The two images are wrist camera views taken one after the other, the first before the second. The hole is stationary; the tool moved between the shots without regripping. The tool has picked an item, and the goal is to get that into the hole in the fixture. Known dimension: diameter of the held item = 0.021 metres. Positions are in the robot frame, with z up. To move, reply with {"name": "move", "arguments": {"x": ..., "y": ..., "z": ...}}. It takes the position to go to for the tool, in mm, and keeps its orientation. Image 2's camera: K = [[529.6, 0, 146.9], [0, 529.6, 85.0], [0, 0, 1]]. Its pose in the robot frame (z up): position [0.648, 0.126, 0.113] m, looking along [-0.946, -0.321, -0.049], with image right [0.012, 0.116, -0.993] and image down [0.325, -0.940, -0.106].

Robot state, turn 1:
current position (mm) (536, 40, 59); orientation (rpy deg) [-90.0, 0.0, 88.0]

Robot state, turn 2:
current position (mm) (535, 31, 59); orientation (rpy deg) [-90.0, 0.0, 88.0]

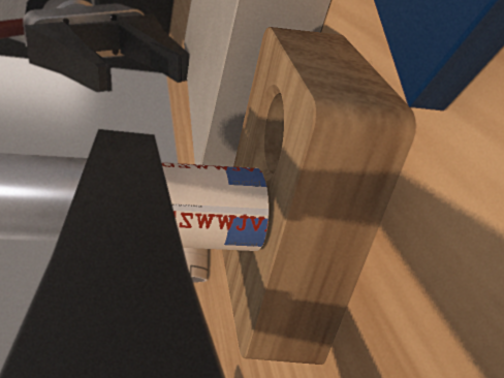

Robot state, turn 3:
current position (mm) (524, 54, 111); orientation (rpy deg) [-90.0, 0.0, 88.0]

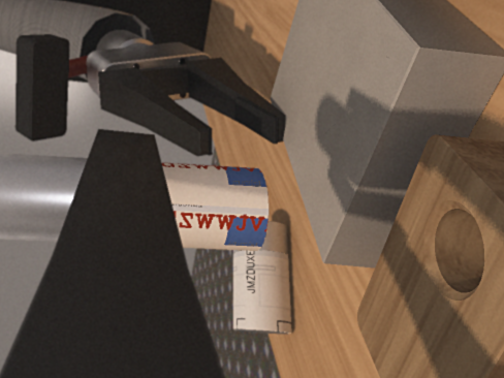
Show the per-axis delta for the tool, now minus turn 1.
(-12, 14, 52)
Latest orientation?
[-90.0, 0.0, 88.0]
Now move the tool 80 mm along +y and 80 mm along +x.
{"name": "move", "arguments": {"x": 604, "y": 134, "z": 111}}
